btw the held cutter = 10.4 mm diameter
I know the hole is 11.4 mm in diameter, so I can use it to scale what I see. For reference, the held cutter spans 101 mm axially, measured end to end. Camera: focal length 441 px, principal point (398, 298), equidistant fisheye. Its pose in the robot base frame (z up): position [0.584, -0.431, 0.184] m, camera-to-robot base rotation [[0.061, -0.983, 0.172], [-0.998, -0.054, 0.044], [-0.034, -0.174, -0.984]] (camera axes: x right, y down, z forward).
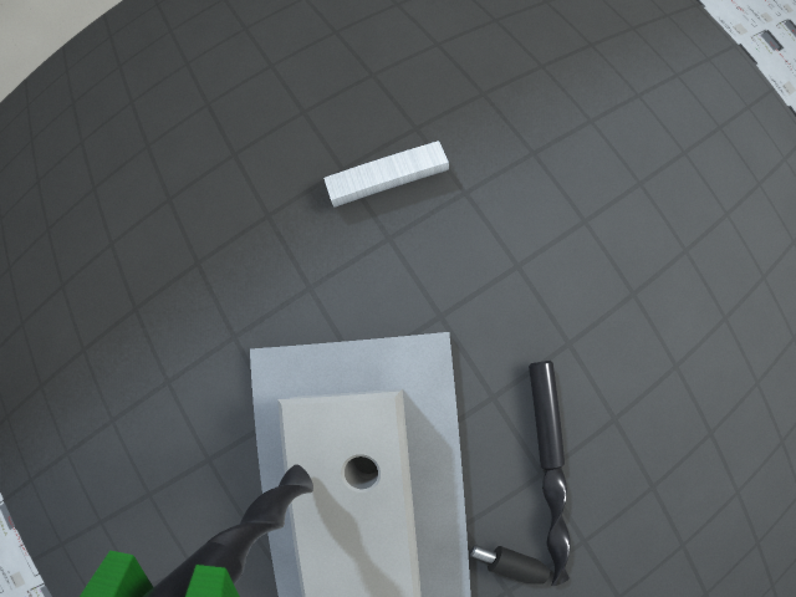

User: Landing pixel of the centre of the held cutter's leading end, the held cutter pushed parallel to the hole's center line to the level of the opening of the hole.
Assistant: (307, 474)
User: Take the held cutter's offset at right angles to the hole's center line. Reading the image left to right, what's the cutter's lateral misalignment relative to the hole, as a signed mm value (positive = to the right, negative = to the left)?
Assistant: -18 mm
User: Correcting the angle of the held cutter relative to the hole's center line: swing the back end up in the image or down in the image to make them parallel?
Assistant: Up
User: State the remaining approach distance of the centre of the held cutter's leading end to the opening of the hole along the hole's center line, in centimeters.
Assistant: Unclear from nearly end-on: probably 0.4 to 2 cm. A look from the side would settle it.
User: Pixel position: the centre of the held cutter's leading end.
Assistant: (303, 478)
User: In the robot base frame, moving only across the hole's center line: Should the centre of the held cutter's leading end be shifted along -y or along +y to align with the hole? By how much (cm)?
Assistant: -y, 1.8 cm
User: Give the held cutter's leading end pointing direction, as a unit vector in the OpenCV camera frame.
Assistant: [0.12, 0.04, 0.99]
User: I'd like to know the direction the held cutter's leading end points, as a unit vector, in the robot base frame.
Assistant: [0.14, -0.08, -0.99]
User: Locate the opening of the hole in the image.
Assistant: (360, 473)
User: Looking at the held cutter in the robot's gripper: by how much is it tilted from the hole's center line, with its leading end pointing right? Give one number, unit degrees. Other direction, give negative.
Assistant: 5.0
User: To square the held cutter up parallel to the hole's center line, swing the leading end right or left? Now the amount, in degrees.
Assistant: Left, 5.0 degrees
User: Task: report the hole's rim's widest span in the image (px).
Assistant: 34 px
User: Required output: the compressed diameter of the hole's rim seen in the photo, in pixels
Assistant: 32 px
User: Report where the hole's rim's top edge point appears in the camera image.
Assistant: (360, 457)
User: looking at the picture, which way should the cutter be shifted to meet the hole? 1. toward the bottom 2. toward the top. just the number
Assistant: 2
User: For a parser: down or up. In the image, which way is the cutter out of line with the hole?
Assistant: down
